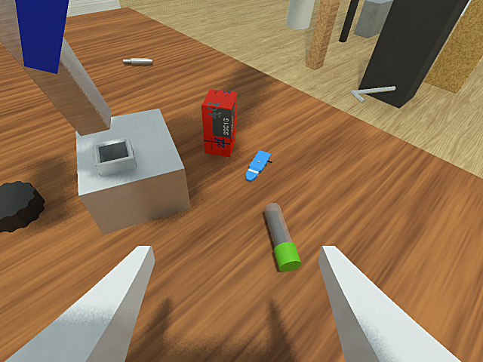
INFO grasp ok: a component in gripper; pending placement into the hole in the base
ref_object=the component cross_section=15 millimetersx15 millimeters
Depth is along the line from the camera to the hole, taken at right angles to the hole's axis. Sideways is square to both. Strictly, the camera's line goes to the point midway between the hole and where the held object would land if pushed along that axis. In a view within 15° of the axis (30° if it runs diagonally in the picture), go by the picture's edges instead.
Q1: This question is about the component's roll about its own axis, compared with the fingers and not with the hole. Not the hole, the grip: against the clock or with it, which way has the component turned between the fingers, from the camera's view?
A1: with
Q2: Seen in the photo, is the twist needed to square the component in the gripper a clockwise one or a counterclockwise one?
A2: It's a counterclockwise twist.
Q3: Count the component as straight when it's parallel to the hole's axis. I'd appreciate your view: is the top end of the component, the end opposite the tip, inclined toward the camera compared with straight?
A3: Yes
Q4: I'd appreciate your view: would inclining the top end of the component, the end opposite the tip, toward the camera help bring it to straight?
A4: No
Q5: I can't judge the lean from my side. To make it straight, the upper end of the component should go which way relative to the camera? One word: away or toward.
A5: away
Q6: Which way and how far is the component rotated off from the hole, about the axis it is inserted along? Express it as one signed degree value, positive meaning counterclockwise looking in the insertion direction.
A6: -11°
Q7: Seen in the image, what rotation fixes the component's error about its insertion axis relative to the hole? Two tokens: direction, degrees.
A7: anticlockwise 11
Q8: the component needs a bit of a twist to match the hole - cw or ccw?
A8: ccw
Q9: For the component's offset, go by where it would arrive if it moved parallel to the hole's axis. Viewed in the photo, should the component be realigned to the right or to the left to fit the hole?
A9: Right
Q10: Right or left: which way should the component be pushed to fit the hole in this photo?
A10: It should be pushed to the right.
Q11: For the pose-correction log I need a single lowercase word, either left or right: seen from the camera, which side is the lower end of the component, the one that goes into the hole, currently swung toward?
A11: right
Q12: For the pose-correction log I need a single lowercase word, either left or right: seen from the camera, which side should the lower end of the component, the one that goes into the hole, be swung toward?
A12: left
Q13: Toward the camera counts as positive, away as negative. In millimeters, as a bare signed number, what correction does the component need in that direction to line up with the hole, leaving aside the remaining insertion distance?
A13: -6.9
